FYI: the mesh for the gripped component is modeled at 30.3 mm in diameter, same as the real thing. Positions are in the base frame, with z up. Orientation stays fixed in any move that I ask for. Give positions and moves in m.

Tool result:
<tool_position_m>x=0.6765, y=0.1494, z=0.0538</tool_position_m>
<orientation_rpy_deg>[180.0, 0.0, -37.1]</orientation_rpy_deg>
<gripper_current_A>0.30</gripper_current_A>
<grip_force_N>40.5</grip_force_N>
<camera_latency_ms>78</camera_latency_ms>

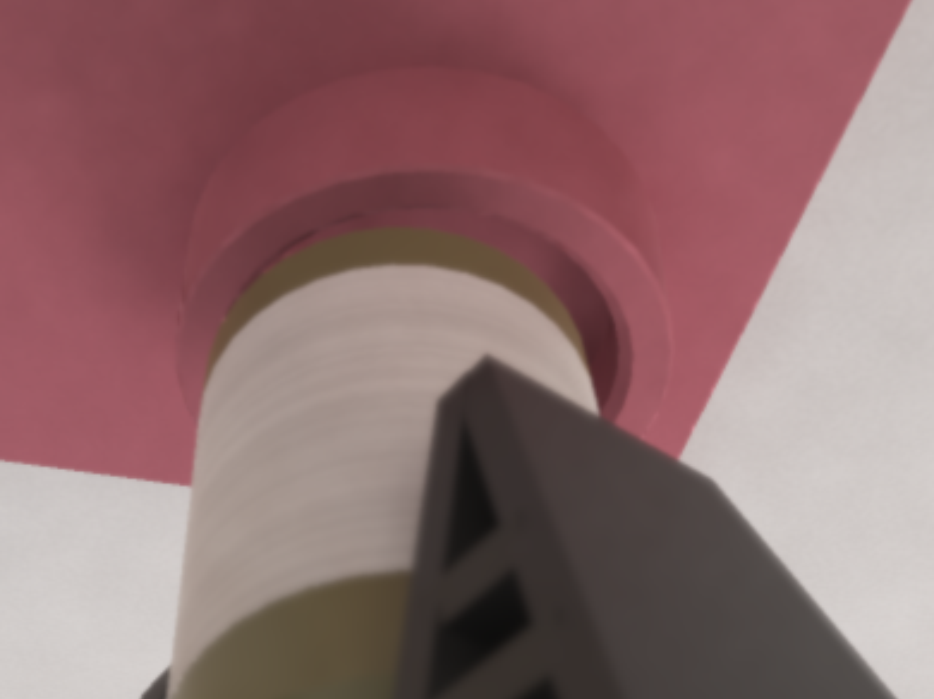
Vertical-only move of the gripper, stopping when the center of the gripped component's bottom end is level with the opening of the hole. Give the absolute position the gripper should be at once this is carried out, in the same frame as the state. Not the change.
x=0.6765, y=0.1494, z=0.0463
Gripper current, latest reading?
0.30 A
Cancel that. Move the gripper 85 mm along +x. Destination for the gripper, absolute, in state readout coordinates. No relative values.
x=0.7615, y=0.1494, z=0.0538
